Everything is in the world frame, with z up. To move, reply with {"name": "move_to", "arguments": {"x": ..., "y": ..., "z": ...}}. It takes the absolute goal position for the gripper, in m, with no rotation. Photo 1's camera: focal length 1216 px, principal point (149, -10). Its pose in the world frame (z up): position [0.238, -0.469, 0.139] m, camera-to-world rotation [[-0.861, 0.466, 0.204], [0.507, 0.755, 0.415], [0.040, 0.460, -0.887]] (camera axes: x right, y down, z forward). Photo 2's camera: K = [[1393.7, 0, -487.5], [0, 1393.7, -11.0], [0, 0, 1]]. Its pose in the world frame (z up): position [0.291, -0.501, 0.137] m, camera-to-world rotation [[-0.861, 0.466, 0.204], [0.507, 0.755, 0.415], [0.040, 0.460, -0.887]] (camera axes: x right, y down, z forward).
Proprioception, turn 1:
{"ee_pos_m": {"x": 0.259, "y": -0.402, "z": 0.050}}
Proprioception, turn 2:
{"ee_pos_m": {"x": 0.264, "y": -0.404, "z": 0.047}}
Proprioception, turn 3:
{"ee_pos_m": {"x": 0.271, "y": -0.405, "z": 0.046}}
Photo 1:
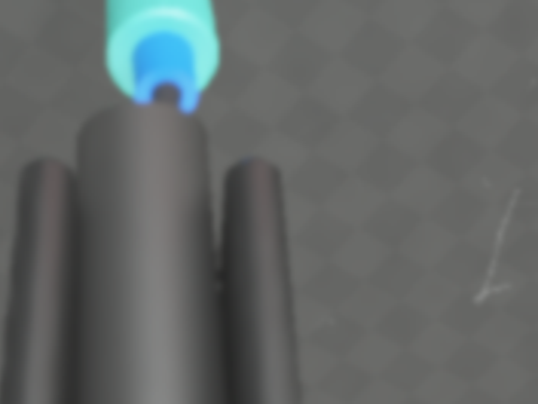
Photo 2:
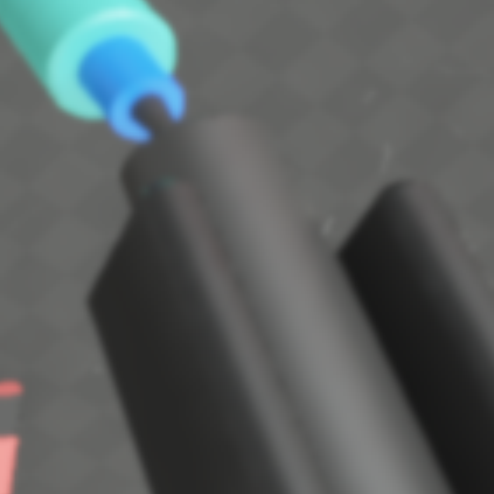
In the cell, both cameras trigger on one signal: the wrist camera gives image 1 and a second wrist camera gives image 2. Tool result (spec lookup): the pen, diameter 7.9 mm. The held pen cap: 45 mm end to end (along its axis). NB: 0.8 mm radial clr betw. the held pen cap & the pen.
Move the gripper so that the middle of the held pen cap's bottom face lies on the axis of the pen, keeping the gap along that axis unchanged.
{"name": "move_to", "arguments": {"x": 0.270, "y": -0.399, "z": 0.046}}

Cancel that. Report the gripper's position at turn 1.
{"x": 0.259, "y": -0.402, "z": 0.050}
